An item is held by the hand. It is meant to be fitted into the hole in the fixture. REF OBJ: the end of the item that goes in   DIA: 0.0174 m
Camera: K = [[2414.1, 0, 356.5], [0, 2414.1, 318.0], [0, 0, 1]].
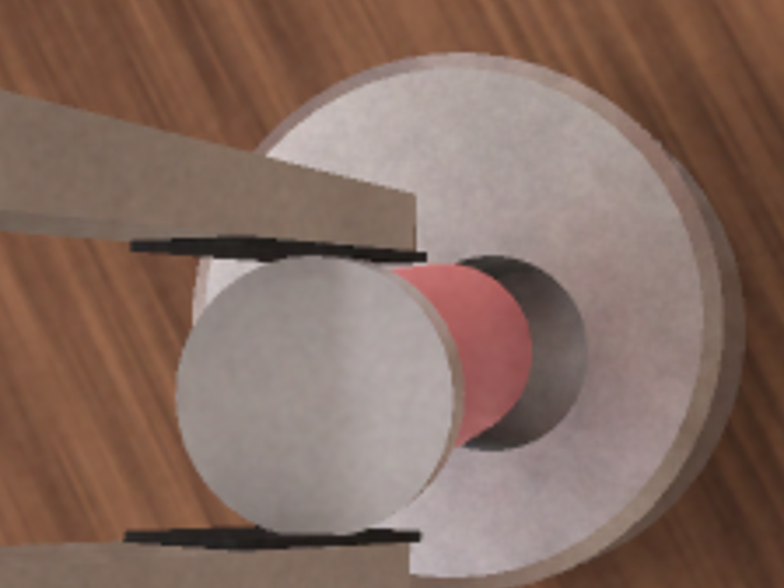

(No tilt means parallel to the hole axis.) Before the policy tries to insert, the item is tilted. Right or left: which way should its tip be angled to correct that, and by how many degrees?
Right, 3 degrees

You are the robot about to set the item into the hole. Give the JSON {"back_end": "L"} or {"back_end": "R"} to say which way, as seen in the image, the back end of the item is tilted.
{"back_end": "R"}

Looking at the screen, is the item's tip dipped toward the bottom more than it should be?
No

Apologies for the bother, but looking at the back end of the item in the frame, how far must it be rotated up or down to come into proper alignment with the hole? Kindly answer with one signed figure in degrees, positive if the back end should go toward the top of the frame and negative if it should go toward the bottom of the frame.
+4°

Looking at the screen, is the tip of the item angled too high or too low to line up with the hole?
Too high

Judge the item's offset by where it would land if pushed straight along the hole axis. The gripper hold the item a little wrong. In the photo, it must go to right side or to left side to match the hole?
Right side

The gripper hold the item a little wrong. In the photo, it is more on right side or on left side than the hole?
Left side
